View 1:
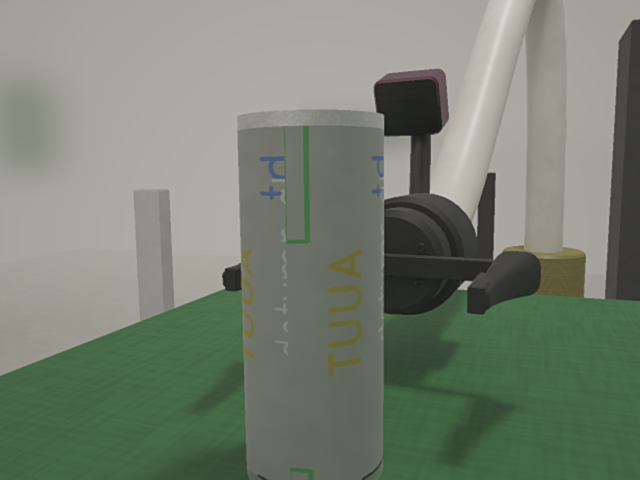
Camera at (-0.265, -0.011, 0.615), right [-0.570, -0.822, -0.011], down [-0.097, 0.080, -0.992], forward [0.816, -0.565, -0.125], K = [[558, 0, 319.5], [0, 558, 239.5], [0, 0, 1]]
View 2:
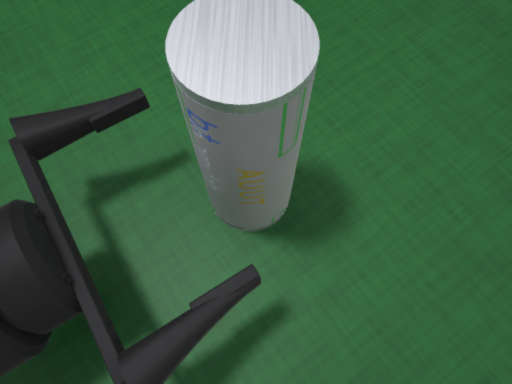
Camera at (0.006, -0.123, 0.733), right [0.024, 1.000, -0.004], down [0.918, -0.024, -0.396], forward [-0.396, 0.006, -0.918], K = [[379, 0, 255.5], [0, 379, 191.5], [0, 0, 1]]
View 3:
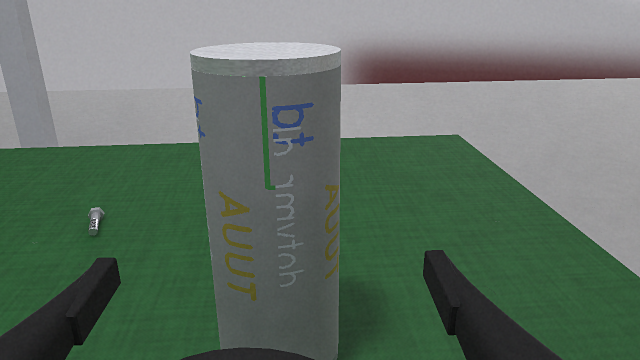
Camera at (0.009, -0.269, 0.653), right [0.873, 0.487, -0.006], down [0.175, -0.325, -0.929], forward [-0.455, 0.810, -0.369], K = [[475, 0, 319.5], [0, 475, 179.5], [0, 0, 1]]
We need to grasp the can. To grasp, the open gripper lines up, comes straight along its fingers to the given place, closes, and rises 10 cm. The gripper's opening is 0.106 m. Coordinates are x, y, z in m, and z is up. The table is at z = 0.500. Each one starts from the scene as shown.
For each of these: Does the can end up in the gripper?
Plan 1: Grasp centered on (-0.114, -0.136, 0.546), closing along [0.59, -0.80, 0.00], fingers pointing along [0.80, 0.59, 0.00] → No
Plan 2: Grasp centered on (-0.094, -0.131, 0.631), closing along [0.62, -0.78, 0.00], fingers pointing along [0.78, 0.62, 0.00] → Yes
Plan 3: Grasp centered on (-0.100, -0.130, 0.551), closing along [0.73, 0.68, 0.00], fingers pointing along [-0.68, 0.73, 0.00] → Yes
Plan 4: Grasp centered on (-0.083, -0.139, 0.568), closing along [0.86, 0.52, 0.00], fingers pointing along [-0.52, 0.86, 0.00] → No
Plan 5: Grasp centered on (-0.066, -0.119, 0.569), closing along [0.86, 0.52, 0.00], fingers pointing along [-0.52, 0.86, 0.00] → No
